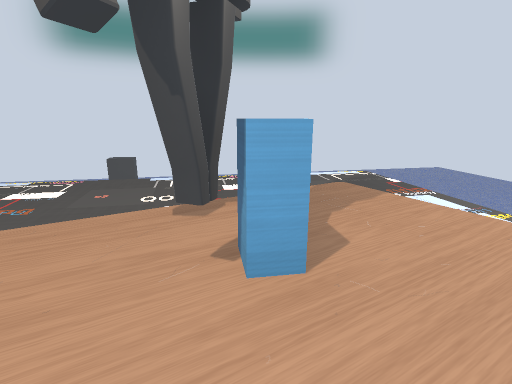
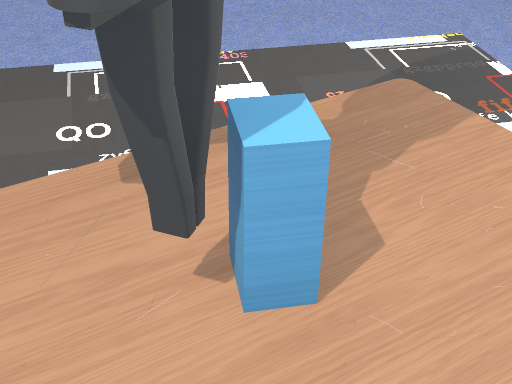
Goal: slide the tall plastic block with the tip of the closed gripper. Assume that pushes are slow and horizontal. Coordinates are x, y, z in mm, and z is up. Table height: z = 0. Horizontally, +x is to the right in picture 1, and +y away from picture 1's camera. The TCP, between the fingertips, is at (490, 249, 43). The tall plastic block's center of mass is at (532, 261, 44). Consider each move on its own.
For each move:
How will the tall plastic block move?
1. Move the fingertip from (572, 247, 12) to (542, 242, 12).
It slides, and turns clockwise by about 30° (seen from above).
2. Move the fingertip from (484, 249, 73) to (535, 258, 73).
It starts to tip over.
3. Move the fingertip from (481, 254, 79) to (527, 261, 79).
It starts to tip over.
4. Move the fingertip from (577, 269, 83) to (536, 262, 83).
It starts to tip over.
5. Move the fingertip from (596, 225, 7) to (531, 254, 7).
It slides, and turns clockwise by about 25° (seen from above).
